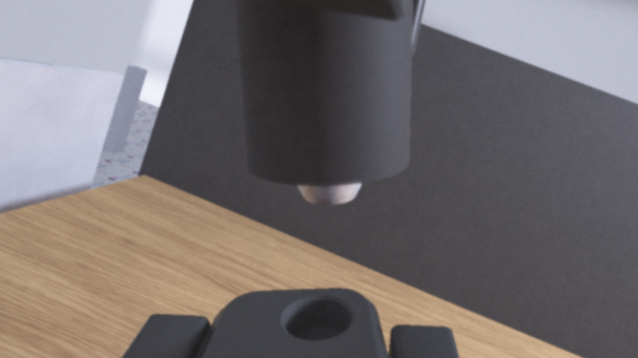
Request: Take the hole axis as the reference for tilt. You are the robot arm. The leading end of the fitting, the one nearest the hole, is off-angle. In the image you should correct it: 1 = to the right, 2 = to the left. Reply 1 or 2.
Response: 2
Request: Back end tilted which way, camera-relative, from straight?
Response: Toward the camera.
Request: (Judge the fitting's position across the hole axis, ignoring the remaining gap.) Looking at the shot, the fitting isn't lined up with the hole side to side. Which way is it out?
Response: Right
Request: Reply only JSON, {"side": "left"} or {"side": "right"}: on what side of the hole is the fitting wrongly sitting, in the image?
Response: {"side": "right"}
